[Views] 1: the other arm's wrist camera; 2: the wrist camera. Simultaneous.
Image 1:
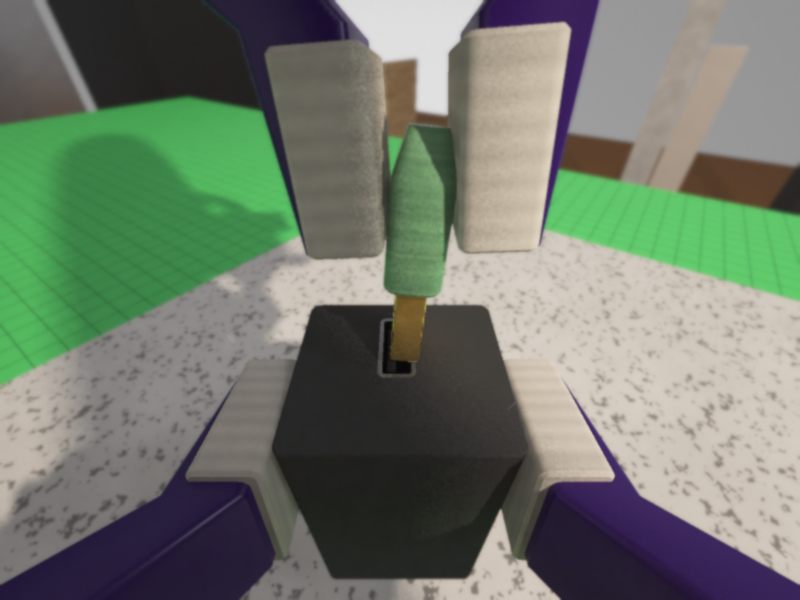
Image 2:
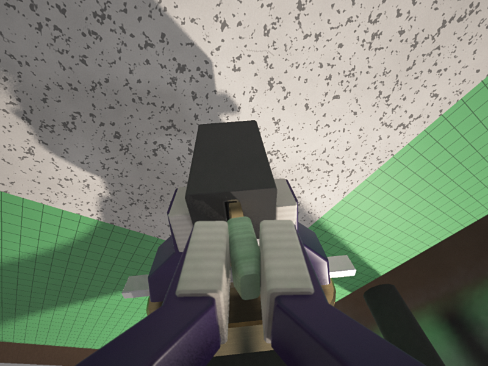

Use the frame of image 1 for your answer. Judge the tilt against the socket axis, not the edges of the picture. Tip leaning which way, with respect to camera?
Toward the camera.
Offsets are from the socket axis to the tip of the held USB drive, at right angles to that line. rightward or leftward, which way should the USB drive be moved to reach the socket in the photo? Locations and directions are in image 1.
leftward
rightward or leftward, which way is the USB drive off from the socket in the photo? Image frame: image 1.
rightward
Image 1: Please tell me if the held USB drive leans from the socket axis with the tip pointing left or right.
left
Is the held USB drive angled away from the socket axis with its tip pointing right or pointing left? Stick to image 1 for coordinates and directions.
left
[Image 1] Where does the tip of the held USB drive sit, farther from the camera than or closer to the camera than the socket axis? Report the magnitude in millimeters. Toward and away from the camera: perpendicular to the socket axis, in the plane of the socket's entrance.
0.2 mm closer
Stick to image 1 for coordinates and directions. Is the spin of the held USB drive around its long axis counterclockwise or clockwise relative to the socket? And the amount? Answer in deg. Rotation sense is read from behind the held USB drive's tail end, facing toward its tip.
1° clockwise
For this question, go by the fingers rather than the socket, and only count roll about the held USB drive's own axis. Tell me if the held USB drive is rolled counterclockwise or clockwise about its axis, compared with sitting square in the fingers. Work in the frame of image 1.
counterclockwise
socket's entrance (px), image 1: (396, 345)
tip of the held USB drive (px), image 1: (404, 340)
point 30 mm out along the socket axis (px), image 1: (395, 173)
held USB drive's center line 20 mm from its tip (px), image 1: (417, 224)
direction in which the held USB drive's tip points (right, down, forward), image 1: [-0.09, 0.89, 0.46]
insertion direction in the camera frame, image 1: [0.00, 0.77, 0.64]
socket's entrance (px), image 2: (231, 212)
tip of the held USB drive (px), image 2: (235, 215)
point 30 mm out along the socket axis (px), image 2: (235, 287)
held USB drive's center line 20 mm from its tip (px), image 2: (243, 251)
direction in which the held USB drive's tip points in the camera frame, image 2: [-0.15, -0.44, 0.88]
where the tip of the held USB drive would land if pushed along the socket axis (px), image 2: (235, 212)
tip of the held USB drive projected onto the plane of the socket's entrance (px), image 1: (404, 346)
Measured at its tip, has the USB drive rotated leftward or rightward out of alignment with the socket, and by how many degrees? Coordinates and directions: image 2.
Leftward, 5°
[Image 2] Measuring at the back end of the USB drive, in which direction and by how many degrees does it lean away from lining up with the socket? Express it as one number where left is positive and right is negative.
-5°
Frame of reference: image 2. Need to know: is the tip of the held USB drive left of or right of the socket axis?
right
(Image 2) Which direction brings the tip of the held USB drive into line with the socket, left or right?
left
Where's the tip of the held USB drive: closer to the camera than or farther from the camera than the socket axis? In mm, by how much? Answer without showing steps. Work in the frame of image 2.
0.2 mm farther
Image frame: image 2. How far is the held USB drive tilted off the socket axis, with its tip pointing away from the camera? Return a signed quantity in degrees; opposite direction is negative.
13
